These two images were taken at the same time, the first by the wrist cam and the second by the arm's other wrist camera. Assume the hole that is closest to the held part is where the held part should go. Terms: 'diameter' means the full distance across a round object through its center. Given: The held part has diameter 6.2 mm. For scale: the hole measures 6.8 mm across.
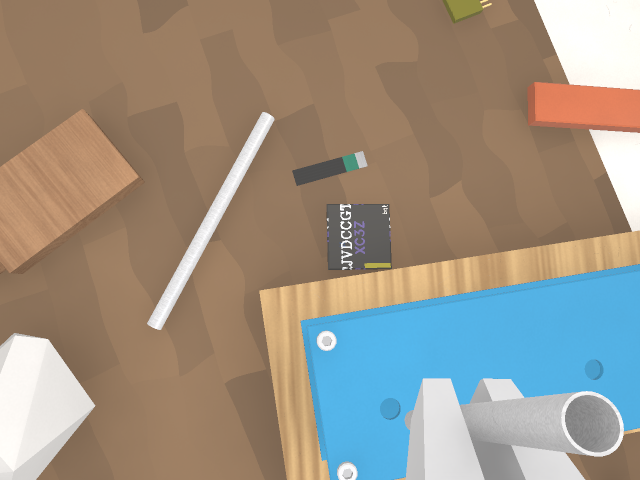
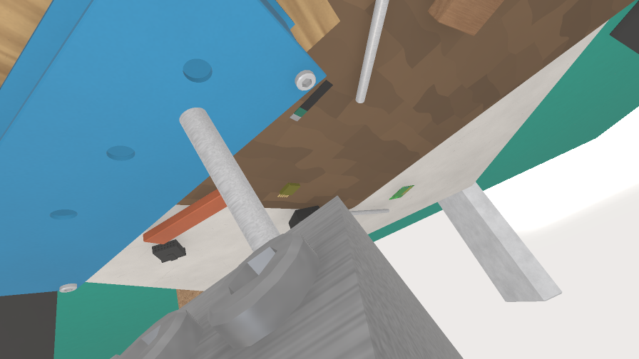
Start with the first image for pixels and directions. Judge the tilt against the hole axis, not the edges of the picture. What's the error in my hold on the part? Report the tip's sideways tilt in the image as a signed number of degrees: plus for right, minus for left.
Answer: 6.2°
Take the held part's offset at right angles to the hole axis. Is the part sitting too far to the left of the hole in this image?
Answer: No
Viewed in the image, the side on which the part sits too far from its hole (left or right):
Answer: Right
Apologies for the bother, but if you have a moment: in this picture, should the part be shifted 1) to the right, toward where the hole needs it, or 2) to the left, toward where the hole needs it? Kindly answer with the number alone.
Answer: 2
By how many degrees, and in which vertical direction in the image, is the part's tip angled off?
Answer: 14.0° down
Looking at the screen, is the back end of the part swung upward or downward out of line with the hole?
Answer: upward
